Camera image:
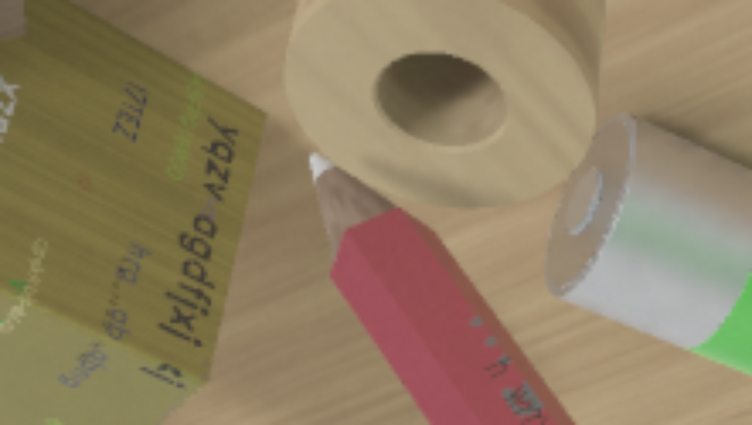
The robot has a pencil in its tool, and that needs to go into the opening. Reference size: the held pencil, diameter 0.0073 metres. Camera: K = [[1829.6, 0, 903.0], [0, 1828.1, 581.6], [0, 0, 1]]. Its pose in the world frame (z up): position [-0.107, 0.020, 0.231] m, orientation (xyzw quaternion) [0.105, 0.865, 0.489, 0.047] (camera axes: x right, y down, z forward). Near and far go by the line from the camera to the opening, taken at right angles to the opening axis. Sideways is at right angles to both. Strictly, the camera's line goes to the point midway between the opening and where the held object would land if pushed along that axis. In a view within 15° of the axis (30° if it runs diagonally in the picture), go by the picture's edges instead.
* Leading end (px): (314, 157)
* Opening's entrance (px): (442, 103)
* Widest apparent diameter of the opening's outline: 132 px
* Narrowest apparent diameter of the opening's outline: 90 px
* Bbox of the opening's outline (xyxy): [376, 55, 506, 149]
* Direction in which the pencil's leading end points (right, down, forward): [-0.56, -0.70, 0.43]
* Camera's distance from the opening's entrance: 12.8 cm
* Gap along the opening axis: 2.5 mm
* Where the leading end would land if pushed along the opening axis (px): (320, 130)
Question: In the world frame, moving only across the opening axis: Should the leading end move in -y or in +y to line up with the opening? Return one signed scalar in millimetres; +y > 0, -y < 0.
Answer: -0.2
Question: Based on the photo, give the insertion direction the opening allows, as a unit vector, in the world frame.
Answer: [0.00, 0.00, -1.00]
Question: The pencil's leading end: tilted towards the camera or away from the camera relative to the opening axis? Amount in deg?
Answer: Away, 13 degrees
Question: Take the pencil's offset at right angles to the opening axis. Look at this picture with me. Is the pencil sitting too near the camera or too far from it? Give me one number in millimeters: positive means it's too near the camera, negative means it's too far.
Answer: -5.1 mm
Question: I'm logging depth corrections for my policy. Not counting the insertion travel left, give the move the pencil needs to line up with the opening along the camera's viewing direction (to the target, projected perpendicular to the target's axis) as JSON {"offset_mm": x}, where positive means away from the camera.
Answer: {"offset_mm": -5.1}
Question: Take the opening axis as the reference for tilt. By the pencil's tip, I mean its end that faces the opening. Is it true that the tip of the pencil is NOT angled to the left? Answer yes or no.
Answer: no
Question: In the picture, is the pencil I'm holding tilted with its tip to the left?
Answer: Yes
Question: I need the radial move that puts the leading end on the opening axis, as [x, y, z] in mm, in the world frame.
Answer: [-8.9, -0.2, 0.0]
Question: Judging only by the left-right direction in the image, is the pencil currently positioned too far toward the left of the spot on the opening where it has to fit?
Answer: Yes
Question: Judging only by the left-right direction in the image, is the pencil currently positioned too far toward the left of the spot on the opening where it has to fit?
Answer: Yes
